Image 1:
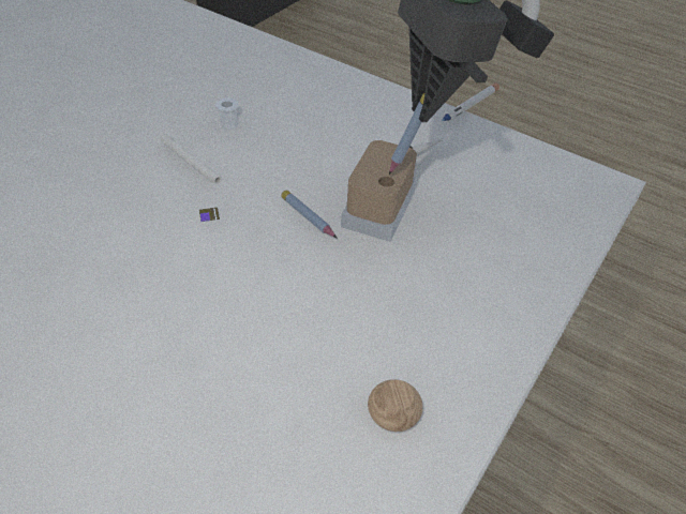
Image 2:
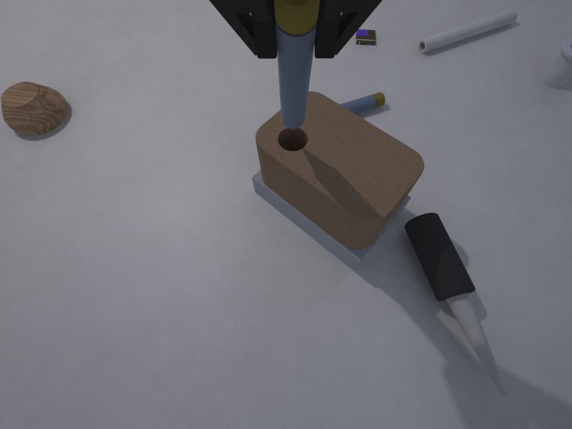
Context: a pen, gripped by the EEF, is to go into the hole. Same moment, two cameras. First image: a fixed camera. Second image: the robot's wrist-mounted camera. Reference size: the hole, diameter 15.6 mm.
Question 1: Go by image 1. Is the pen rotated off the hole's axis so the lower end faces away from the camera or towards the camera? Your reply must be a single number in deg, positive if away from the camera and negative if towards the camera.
-11
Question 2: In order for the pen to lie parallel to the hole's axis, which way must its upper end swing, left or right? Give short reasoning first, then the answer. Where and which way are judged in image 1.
Lower end at x=389, y=174
50 mm back along its center line: x=411, y=129
If it were straight, that would be at x=394, y=130
The difference has a component of 17.1 px right
At about 1.12 px/mm, that's 17.1 / 1.12 = 15.3 mm
Its upper end leans asin(15.3 / 50) = 18° that way, so its lower end points left
Answer: Left
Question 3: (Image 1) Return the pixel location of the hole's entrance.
x=386, y=181
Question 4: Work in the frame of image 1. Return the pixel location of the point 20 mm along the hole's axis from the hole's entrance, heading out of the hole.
x=388, y=165
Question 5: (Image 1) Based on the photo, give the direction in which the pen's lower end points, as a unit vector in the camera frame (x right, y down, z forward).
[-0.36, 0.73, 0.58]
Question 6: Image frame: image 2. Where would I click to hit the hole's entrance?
x=292, y=139
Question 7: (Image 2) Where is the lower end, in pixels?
x=292, y=131
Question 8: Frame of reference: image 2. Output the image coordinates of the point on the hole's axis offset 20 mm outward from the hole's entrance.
x=292, y=110
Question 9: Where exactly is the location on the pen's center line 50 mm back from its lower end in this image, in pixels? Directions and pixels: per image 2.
x=294, y=76
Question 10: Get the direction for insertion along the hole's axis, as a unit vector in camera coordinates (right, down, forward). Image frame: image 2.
[0.01, 0.44, 0.90]
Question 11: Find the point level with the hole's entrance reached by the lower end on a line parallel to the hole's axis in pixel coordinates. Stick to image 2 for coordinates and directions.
x=292, y=142
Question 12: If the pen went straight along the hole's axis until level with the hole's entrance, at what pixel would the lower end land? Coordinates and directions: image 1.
x=388, y=181
